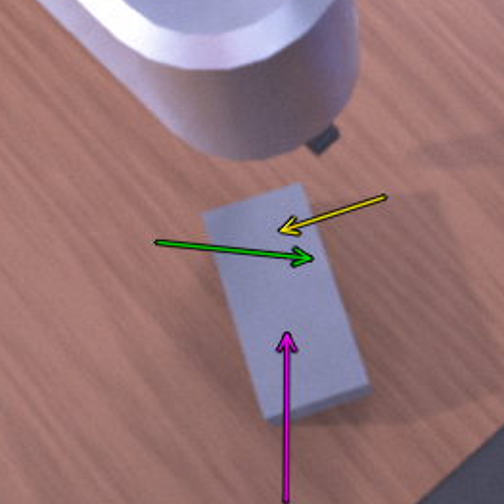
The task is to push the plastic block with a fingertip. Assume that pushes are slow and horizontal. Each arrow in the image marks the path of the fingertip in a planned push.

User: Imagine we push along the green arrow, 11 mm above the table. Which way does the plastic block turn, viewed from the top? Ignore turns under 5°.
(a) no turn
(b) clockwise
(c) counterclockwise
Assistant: b

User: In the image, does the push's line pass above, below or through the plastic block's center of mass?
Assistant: Above it

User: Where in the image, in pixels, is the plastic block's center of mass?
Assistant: (287, 304)
